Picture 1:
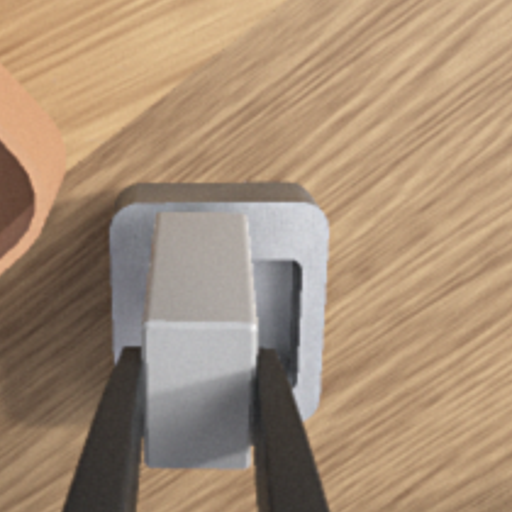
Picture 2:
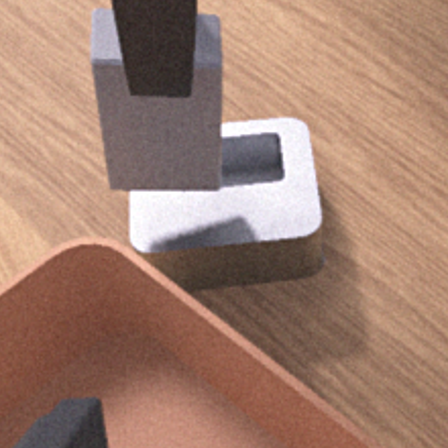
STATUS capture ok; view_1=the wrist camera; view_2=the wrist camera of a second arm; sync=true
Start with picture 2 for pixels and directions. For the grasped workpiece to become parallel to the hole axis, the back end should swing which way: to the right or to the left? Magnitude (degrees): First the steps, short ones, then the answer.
Tip at [165, 167]
20 mm back along its center line: [162, 122]
If it were straight, that would be at [152, 120]
The difference has a component of 9.8 px to the right
At about 3.36 px/mm, that's 9.8 / 3.36 = 2.9 mm
Its back end leans asin(2.9 / 20) = 8° that way, so its tip points to the left
Final answer: Left, 8 degrees

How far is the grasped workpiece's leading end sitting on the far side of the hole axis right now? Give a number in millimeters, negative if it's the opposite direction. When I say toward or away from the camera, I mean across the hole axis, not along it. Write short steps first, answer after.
Picture 2: tip at [165, 167], hole at [229, 161]
Picture 1: tip at [200, 277], hole at [254, 327]
Let g be the gap along the axis, d the offset away from picture 2's camera, and s the offset to the right in picture 2
s ≈ -21.1 mm
In picture 2 it looks 1.3 mm out along the axis: 0.71 g + 0.71 d + 0.03 s = 1.3
In picture 1 it looks -9.3 mm across the axis (right is positive): 0.99 d - 0.14 s = -9.3
Solving: g = 15.1 mm, d = -12.4 mm
Final answer: -12.4

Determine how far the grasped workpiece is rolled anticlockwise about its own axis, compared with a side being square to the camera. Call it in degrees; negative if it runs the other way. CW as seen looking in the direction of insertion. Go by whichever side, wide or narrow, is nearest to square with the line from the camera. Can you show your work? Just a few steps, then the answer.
Across its tip, its midline runs from [112, 166] to [216, 167]
Square to the camera, that would run from [112, 167] to [216, 166]
So it's rolled about 2° clockwise
Final answer: -2

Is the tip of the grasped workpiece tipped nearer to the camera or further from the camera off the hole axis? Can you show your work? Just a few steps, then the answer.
If it were straight, the grasped workpiece would be seen about 45° from end-on
It's seen about 42° from end-on
Its back end leans 45 - 42 = 3° nearer to the camera, so its tip points further from the camera
Final answer: Further

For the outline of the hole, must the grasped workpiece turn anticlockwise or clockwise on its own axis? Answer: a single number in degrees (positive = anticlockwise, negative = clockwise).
+1

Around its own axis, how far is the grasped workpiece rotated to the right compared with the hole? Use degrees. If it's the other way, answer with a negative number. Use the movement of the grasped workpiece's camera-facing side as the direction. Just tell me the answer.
-1

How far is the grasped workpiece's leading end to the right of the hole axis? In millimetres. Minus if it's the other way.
-21.1
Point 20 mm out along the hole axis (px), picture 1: [262, 357]
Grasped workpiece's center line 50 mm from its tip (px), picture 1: [198, 394]
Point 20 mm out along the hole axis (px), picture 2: [220, 117]
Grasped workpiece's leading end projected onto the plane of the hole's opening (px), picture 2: [174, 198]
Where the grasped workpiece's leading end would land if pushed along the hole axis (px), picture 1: [197, 258]

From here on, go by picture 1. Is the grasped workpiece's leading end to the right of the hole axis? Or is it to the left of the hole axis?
Left

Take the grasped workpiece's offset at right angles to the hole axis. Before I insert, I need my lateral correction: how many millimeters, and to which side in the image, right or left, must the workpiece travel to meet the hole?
10.6 mm, right

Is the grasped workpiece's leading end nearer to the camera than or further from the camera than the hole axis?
Nearer
